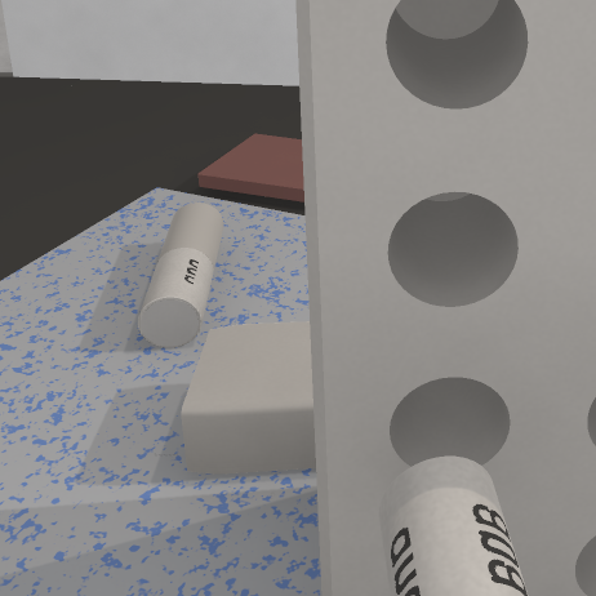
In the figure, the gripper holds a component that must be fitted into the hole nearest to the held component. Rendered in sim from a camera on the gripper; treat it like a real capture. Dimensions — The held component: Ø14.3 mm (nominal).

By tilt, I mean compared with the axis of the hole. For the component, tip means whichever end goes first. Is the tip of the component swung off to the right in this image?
No.

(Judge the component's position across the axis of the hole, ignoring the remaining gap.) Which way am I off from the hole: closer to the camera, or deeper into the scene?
Deeper into the scene.

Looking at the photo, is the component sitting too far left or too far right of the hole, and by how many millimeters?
Too far left, 2.2 mm
